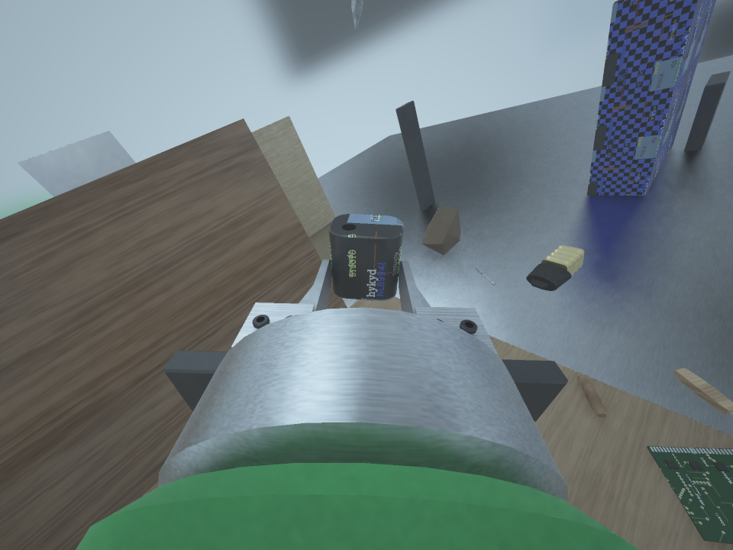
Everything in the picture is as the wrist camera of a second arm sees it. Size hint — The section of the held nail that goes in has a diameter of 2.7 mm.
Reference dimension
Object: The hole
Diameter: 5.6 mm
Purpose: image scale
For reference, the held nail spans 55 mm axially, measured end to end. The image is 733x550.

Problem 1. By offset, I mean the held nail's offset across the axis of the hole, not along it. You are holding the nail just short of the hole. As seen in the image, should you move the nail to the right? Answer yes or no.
No
